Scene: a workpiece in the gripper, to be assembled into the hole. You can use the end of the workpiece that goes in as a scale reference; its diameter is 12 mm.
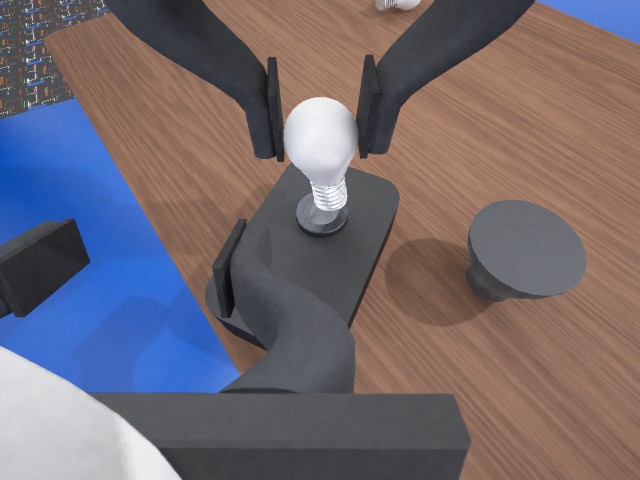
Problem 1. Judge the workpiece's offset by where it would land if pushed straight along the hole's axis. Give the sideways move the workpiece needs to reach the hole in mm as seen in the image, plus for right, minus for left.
-4 mm
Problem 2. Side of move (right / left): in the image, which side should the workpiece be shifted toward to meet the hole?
Left
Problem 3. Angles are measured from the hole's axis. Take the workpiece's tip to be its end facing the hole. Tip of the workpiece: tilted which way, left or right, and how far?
6.8° to the right
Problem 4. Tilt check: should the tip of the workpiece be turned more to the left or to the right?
left
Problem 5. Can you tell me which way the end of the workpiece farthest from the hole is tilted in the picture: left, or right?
Left
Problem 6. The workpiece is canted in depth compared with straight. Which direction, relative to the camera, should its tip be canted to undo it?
Away from the camera
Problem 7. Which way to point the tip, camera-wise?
Away from the camera.
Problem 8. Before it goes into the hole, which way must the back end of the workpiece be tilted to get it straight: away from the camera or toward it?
The back end must be tilted 10.3° toward the camera.
